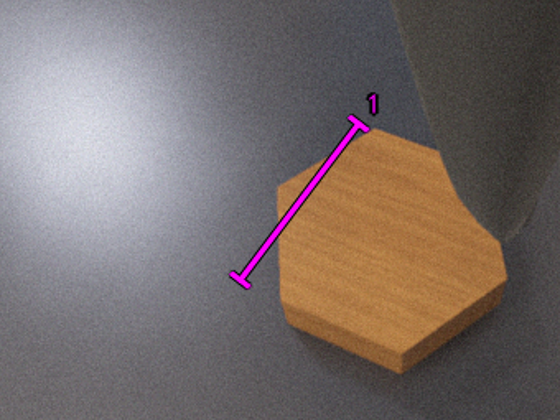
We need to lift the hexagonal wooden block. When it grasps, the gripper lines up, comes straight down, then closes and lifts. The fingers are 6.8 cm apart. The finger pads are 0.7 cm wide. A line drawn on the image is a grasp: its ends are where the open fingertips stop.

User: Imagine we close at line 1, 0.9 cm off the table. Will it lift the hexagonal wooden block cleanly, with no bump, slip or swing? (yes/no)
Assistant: no
